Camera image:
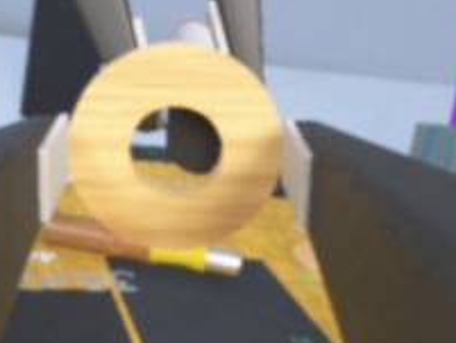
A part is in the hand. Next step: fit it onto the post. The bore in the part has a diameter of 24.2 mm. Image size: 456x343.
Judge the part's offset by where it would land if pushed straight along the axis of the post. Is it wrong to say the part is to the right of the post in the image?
Yes
